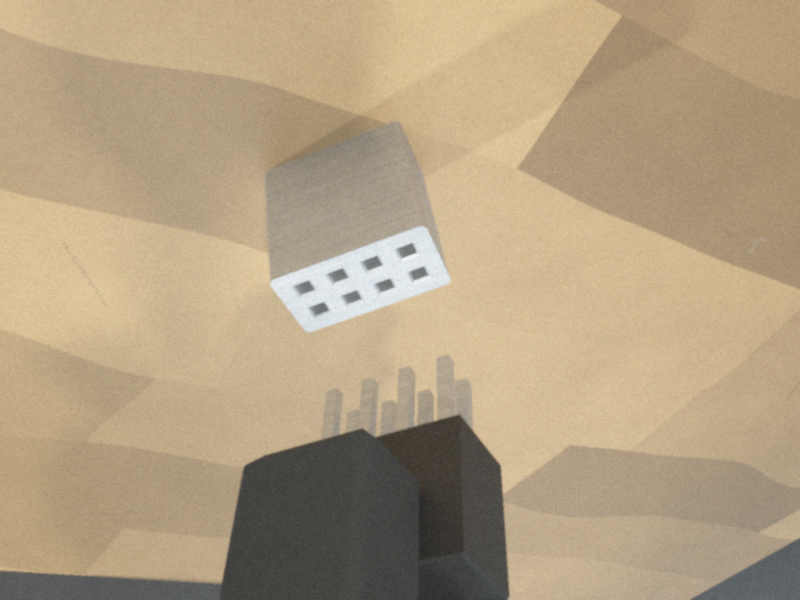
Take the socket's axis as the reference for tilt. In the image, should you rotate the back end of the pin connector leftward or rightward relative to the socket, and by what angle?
Rightward, 10°
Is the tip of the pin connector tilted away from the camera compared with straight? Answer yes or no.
yes
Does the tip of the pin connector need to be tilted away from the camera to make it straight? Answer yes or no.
no
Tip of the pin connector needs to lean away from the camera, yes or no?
No
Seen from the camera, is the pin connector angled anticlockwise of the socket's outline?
Yes
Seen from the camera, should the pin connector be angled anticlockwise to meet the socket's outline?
No
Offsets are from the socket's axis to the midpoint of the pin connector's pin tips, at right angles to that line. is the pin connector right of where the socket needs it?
yes
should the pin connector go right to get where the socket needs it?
no
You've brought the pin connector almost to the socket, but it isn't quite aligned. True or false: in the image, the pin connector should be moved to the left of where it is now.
True
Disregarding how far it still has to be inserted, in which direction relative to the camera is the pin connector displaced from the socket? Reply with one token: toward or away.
toward
